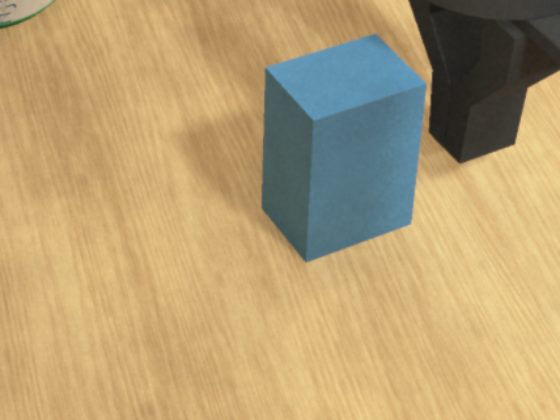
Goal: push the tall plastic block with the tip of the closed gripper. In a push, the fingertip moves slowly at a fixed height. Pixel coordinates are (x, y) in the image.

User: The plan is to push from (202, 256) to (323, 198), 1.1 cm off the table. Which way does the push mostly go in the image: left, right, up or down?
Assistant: right

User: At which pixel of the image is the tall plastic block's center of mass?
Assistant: (340, 148)

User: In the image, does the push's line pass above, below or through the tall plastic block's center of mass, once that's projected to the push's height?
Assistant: Through it

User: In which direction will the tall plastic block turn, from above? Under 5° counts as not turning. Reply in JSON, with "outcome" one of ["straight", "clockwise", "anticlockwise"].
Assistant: {"outcome": "straight"}
